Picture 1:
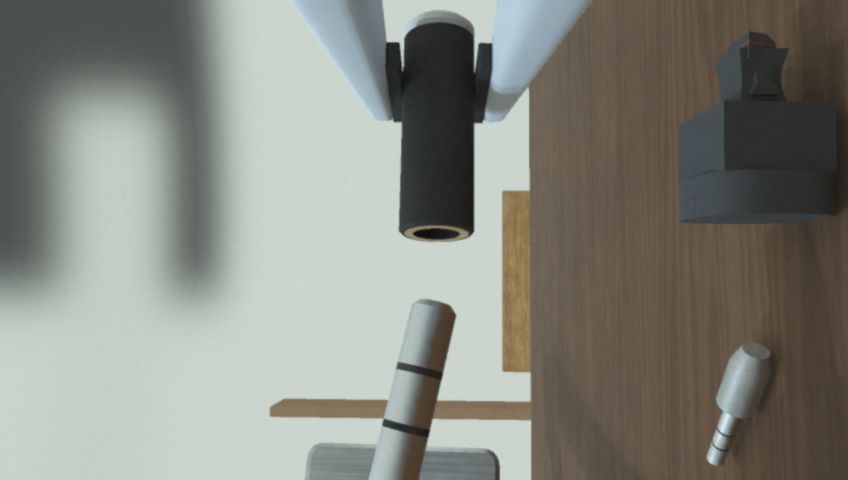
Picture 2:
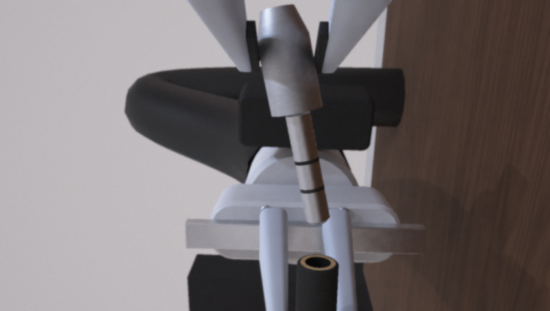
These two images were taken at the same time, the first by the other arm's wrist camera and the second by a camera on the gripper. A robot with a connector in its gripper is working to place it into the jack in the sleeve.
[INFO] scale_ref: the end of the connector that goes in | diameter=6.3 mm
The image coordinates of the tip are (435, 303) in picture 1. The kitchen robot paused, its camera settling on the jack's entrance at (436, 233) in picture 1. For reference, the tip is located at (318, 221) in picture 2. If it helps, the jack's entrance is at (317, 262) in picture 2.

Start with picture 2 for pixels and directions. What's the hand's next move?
Swing the connector's rear end 12 degrees right, pivoting on its tip. Shift the connector 2 mm to the near side. Then guide it straight in.

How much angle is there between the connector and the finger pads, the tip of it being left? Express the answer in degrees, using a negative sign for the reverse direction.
-12
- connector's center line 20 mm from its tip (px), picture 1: (400, 450)
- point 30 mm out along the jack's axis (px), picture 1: (433, 450)
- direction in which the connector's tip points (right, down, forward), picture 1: [0.23, -0.95, 0.23]
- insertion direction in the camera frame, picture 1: [0.02, -0.97, 0.24]
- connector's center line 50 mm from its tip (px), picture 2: (281, 30)
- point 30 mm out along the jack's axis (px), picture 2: (322, 151)
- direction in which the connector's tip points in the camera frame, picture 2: [0.20, 0.96, 0.19]
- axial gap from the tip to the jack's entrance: 10 mm
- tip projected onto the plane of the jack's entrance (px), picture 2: (317, 258)
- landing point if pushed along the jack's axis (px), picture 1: (436, 229)

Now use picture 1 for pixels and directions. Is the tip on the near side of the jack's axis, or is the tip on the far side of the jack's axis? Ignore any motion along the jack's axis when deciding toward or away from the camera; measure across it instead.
near side

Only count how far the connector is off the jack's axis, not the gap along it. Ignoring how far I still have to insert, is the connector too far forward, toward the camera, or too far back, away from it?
It's too far forward.
